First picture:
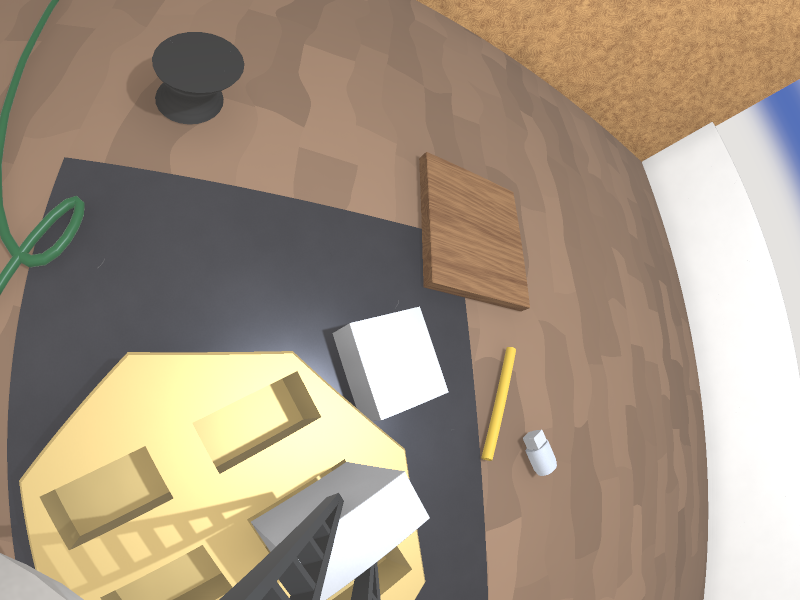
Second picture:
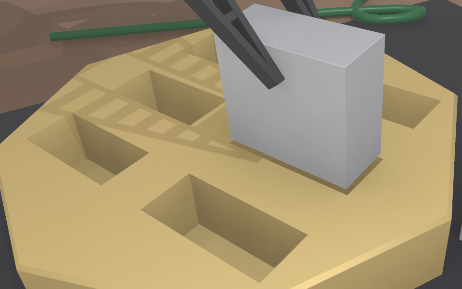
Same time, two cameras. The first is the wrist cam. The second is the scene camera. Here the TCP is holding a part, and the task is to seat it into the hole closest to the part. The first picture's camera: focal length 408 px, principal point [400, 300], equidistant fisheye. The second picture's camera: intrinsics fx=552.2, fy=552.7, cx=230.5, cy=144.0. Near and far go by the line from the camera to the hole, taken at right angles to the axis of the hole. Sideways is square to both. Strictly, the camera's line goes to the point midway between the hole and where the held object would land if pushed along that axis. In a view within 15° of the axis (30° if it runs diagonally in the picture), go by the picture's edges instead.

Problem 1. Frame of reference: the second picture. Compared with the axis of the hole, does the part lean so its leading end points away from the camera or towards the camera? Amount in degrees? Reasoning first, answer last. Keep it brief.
Leading end at [302, 146]
50 mm back along its center line: [294, 35]
If it were straight, that would be at [298, 32]
The difference has a component of 2.2 px towards the camera
At about 1.23 px/mm, that's 2.2 / 1.23 = 1.8 mm
Its tail end leans asin(1.8 / 50) = 2° that way, so its leading end points away from the camera
Answer: away, 2°
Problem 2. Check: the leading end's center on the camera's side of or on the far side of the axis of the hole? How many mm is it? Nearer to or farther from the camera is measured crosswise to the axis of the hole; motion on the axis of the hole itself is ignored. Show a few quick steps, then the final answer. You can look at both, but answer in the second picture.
The second picture: leading end at [302, 146], hole at [303, 150]
The first picture: leading end at [312, 511], hole at [310, 510]
Let g be the gap along the axis, d the offset away from the second picture's camera, and s the offset to the right in the second picture
s ≈ -0.2 mm
In the second picture it looks 1.8 mm out along the axis: 0.8 g + 0.6 d = 1.8
In the first picture it looks 0.9 mm out along the axis: 0.37 g - 0.93 d - 0.07 s = 0.9
Solving: g = 2.3 mm, d = 0.0 mm
Answer: 0.0 mm
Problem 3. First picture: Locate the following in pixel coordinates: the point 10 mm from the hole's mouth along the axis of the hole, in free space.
[318, 514]
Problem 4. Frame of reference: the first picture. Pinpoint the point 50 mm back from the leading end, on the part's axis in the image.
[362, 536]
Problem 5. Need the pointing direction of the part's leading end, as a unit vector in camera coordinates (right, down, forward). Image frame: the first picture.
[-0.55, 0.26, 0.79]
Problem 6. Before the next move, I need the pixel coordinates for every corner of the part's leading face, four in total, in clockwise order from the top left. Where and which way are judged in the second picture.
[231, 139], [267, 111], [380, 153], [346, 189]
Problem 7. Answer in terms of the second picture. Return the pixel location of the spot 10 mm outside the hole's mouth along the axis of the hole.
[302, 130]
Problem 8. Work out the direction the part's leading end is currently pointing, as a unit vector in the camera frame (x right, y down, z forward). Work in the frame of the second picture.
[0.14, 0.78, 0.61]
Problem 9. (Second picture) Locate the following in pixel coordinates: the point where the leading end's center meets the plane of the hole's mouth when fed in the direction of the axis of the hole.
[302, 150]
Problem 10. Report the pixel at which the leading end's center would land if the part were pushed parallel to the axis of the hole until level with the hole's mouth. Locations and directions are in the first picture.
[310, 511]
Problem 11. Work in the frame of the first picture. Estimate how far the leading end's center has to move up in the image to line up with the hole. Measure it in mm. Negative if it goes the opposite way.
0.2
